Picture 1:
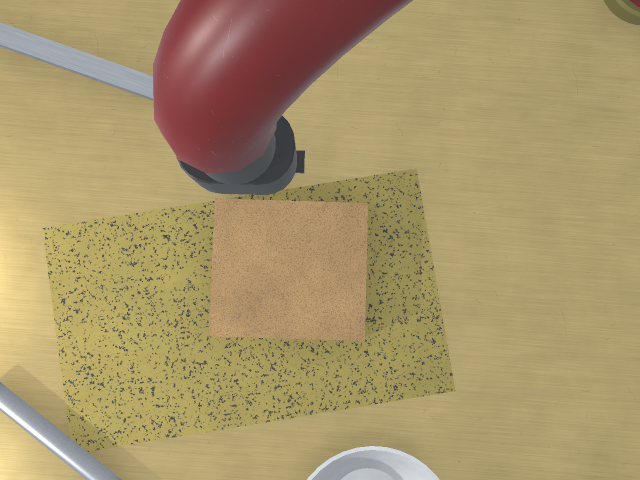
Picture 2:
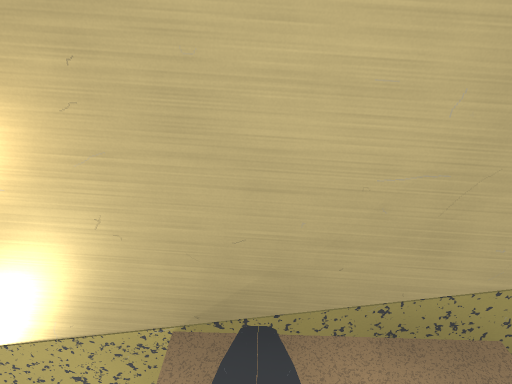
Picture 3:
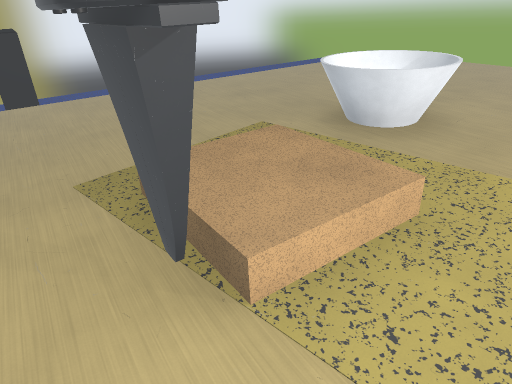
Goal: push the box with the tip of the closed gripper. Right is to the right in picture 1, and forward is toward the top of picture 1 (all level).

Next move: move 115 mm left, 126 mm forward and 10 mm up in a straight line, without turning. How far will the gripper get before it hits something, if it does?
All the way
